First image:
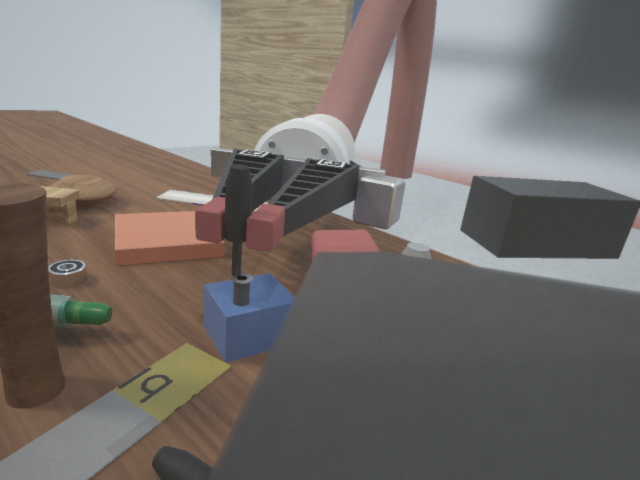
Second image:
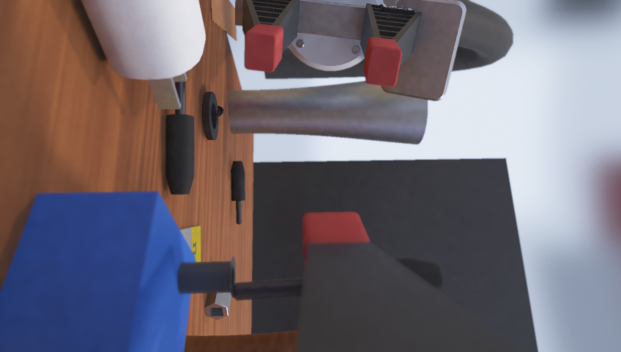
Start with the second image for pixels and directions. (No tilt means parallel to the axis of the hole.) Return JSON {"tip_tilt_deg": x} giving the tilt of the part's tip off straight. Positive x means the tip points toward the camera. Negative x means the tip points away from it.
{"tip_tilt_deg": 2}
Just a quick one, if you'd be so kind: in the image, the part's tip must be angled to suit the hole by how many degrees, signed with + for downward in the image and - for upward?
-2°
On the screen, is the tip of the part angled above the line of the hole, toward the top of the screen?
No
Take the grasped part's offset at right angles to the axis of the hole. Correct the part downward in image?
No
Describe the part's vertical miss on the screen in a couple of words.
Too far down
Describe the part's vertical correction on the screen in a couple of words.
Move it up
